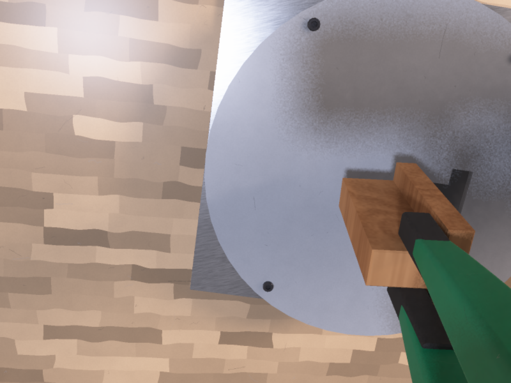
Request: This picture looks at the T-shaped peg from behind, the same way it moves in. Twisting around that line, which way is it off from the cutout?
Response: Counterclockwise.

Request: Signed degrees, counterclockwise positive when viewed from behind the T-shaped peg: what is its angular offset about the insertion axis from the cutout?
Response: +6

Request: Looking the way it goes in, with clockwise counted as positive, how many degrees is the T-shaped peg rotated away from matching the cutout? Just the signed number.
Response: -6

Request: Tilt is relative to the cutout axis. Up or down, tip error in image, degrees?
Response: Up 7°

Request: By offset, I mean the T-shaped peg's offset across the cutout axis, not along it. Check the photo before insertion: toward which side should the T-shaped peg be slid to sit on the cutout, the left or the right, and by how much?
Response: The right, 38.4 mm

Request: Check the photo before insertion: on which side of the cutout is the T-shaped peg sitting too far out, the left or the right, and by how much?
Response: The left, 38.4 mm

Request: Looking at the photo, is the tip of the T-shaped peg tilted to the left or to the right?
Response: To the right.

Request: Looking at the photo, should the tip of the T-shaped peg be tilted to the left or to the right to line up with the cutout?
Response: To the left.

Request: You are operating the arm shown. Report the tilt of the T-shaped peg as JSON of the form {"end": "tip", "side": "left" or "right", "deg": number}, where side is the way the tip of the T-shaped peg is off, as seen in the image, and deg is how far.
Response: {"end": "tip", "side": "right", "deg": 2}

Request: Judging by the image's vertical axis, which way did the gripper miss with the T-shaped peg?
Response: Up

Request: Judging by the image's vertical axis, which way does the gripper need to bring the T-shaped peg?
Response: Down

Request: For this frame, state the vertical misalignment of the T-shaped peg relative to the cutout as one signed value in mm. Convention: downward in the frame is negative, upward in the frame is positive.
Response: +11.1 mm
